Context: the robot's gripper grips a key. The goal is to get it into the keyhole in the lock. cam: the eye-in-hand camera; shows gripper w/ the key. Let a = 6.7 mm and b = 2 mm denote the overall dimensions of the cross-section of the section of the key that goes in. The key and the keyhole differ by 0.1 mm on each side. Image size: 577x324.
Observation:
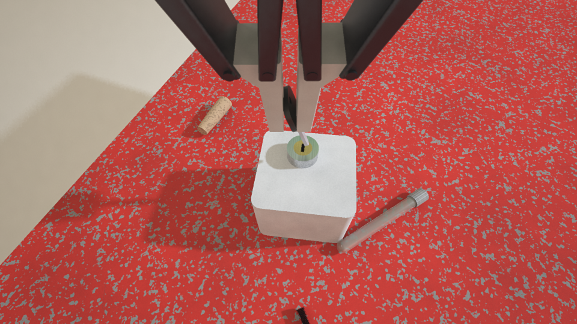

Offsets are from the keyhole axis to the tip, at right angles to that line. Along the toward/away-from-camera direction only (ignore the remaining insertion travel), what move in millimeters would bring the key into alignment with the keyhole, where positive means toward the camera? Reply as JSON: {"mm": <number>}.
{"mm": -3.0}
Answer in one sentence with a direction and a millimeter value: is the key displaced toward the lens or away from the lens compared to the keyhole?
It is displaced 3.0 mm toward the lens.
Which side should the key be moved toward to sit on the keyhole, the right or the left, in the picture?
left
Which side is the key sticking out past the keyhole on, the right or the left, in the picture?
right
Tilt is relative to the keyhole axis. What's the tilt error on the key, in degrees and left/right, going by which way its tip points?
17.2° right
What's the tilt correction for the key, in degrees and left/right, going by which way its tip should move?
17.2° left
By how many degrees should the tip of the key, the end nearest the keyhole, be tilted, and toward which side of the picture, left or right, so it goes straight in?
17.2° to the left
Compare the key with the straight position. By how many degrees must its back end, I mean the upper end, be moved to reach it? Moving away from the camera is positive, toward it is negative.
+2.5°
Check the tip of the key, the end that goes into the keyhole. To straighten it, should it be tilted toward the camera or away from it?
Toward the camera
